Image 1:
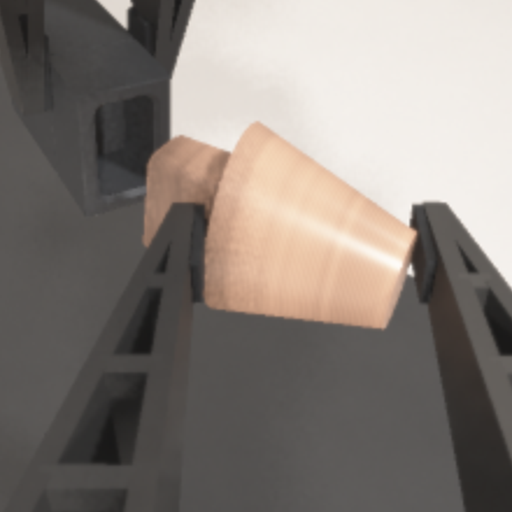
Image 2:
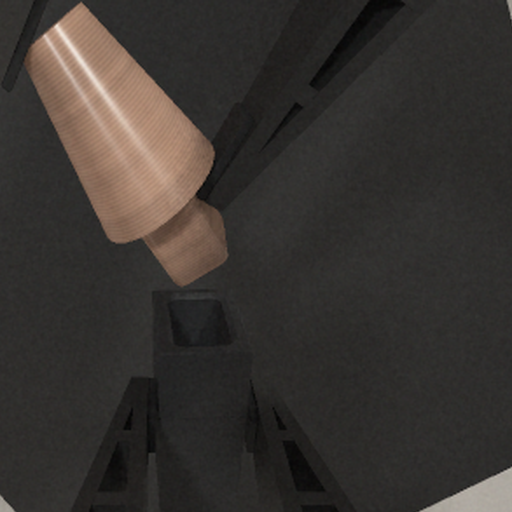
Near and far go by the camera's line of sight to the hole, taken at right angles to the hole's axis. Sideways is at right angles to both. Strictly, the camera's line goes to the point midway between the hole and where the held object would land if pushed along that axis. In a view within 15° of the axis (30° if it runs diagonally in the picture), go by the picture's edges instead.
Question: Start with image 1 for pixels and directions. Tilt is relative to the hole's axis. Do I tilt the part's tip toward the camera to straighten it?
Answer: No.
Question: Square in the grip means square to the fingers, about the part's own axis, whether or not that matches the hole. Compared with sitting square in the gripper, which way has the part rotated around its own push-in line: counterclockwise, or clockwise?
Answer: It has rotated clockwise, by 18 degrees.
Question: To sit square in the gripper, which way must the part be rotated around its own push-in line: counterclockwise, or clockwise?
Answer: It must be rotated counterclockwise, by 18 degrees.
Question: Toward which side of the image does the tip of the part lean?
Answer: Left
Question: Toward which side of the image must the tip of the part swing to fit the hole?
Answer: Right
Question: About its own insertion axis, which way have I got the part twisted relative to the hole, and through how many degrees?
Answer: Clockwise, through 5 degrees.
